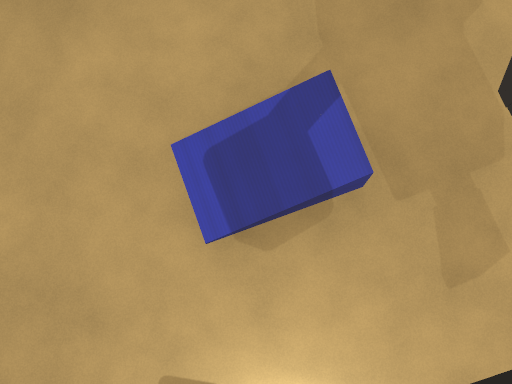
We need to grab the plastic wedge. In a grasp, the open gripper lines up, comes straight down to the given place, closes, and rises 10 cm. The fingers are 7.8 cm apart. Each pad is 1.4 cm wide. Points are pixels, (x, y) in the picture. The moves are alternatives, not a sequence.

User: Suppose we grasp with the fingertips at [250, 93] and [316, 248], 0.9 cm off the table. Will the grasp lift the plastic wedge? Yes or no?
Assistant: Yes

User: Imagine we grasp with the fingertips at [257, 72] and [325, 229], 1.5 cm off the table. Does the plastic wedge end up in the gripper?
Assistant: Yes.

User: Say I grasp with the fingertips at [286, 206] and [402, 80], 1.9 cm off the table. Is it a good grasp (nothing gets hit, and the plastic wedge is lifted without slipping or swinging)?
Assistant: No.

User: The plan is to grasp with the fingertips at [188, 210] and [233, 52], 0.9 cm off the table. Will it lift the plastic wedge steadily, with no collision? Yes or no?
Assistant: No

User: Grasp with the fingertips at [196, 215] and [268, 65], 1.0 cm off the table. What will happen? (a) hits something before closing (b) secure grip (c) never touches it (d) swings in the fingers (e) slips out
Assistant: e

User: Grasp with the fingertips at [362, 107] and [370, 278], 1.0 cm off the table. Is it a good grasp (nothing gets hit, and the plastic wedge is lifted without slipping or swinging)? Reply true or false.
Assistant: false

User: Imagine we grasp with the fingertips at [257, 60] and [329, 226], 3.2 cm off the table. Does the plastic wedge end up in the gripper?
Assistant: No

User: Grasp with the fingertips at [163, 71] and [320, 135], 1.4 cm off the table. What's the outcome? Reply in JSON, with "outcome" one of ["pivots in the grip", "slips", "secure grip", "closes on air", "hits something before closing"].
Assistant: {"outcome": "hits something before closing"}
